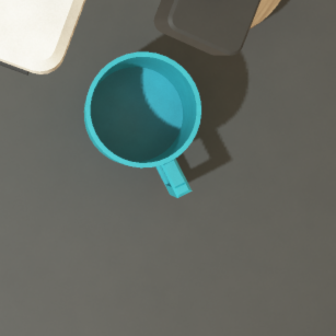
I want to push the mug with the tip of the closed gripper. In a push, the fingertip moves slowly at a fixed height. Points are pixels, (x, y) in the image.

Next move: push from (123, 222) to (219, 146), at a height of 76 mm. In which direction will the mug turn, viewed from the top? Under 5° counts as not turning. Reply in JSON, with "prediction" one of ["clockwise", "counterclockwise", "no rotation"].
{"prediction": "counterclockwise"}
